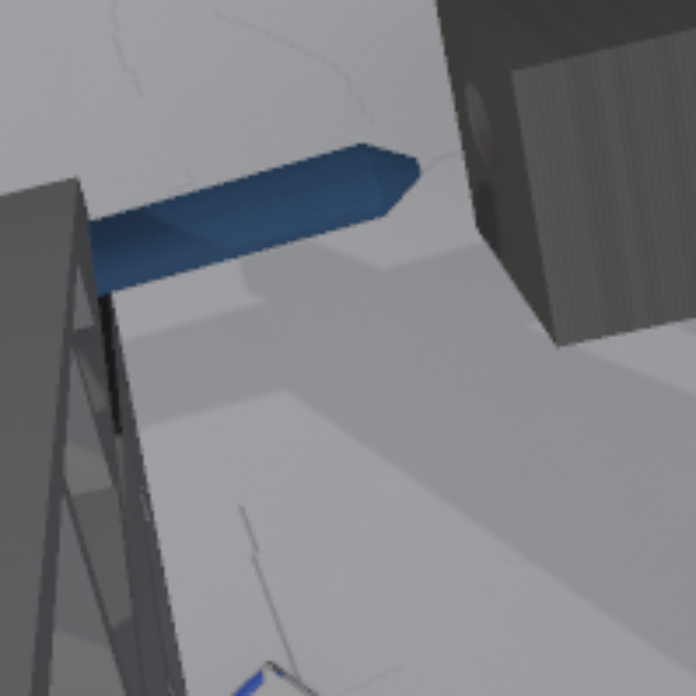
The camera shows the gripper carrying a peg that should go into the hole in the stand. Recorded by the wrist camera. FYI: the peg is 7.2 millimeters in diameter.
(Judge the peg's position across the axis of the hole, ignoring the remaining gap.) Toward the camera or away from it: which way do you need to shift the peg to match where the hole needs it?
Away

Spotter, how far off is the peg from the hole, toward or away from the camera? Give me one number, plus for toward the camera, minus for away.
+6 mm

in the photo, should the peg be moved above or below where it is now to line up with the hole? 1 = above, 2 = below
1

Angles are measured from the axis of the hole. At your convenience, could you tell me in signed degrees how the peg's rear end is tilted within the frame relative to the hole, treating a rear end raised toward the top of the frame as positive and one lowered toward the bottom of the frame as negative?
-3.0°

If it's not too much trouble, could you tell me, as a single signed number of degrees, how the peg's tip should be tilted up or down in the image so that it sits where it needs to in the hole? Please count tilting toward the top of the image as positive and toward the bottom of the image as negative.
-3.0°

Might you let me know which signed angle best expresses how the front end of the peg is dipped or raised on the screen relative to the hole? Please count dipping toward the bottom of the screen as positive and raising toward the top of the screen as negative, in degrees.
-3.0°
